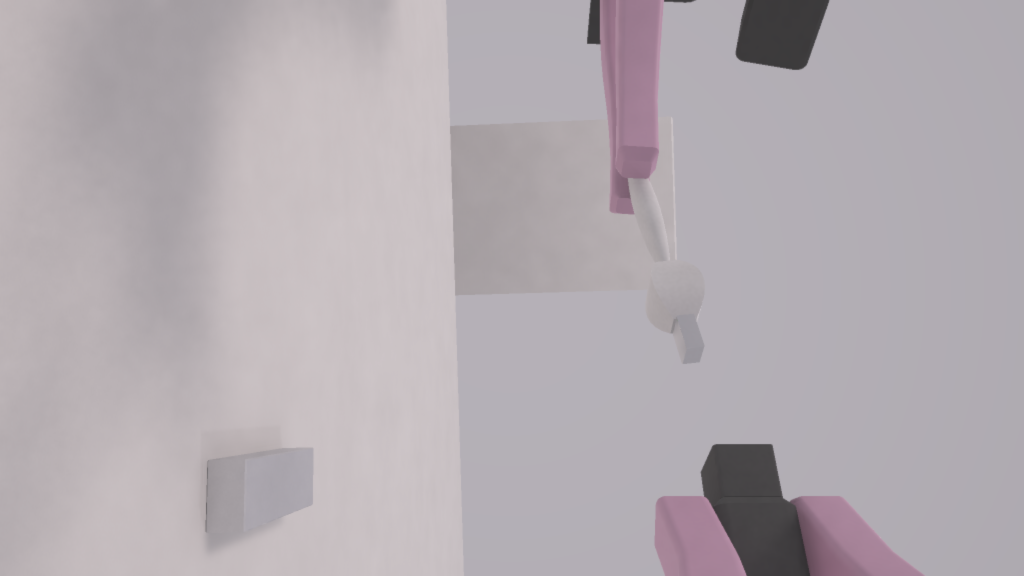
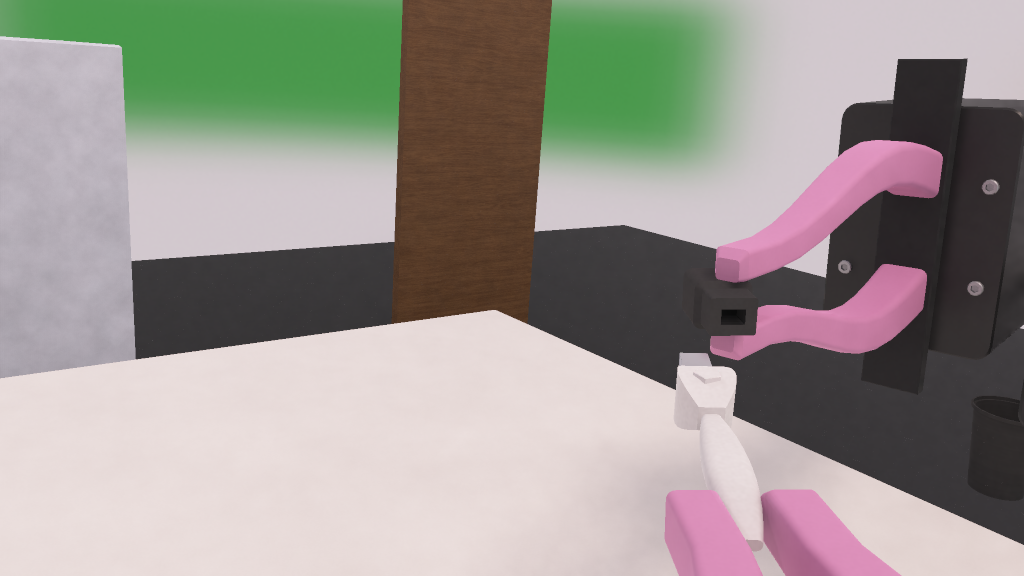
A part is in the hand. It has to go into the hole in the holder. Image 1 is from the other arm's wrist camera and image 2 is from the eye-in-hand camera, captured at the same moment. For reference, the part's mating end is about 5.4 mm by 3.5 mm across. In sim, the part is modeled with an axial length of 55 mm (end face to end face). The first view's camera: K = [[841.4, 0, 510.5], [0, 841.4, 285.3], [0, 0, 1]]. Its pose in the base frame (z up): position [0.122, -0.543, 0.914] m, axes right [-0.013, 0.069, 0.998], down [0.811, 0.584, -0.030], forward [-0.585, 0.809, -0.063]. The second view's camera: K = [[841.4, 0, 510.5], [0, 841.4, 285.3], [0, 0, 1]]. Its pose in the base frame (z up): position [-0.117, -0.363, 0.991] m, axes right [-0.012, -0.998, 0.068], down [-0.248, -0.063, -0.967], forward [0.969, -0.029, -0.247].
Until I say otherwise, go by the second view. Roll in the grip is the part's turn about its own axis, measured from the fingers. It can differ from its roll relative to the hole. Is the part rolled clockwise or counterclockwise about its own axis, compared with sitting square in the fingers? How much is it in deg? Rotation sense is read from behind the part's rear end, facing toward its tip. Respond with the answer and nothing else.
Counterclockwise, 0.2 degrees

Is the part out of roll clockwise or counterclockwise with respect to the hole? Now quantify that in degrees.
0.0 degrees

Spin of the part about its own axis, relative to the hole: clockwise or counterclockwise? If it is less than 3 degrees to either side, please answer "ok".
ok

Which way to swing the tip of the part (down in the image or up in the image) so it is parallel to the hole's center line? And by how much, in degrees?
Down, 7.2 degrees

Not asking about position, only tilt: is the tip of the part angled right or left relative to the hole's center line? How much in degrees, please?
Right, 3.7 degrees

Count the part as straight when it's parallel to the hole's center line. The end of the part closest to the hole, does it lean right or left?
It leans right.

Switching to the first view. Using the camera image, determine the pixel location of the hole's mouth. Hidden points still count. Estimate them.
(735, 459)

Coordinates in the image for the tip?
(693, 355)

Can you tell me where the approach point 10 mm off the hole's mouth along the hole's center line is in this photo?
(725, 401)

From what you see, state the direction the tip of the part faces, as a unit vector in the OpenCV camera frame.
[0.12, 0.76, -0.63]

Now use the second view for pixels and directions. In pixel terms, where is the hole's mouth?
(733, 317)

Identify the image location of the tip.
(692, 360)

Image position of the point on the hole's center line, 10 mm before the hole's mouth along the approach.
(745, 330)

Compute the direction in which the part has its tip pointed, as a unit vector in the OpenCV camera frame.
[0.05, -0.38, 0.92]

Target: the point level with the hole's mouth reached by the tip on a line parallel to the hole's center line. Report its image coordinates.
(665, 318)

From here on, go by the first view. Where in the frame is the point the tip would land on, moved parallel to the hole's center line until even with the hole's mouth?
(714, 497)

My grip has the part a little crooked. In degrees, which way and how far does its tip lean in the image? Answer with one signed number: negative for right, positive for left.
-7.9°

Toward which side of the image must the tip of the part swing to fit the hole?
Left
